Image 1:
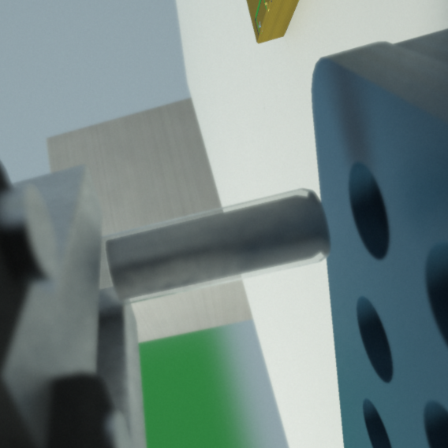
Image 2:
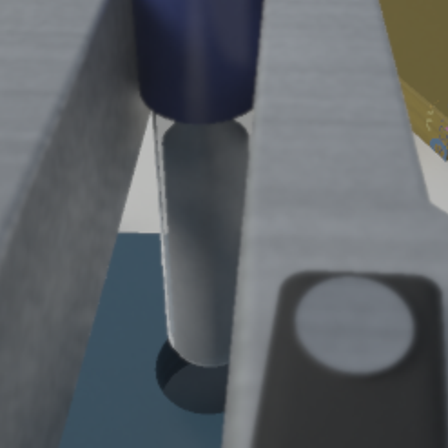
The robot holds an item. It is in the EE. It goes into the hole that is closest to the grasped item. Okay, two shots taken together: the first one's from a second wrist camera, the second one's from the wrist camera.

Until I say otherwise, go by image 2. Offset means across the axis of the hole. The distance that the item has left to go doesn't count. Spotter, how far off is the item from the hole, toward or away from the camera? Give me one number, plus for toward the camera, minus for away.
+1 mm
